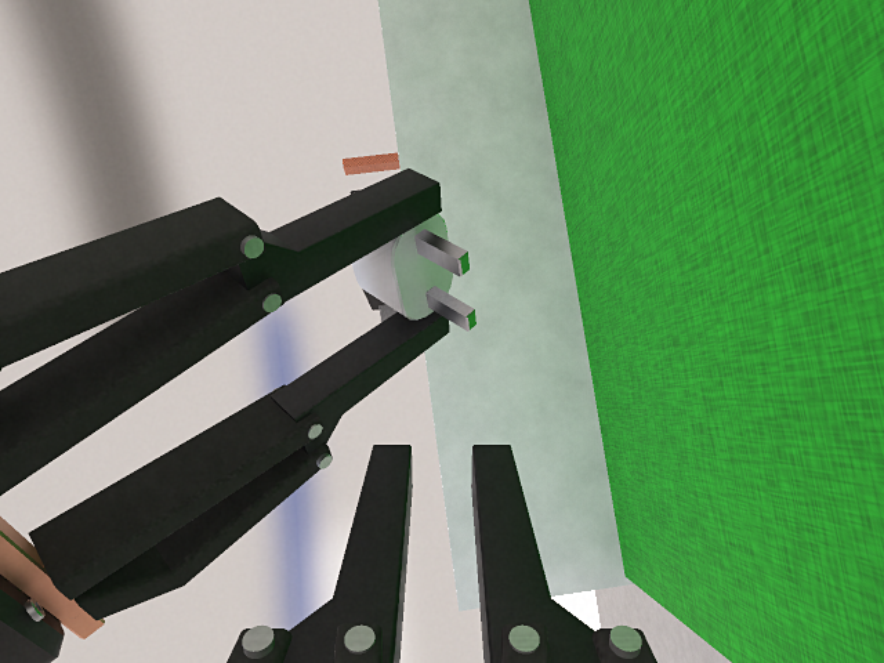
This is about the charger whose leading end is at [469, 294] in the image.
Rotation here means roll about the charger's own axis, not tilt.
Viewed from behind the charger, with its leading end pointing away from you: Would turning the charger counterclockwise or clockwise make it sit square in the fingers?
counterclockwise

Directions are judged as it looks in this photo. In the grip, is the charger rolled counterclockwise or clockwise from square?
counterclockwise

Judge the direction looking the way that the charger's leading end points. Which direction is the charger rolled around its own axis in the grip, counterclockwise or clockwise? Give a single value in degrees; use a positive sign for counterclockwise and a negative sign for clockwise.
-6
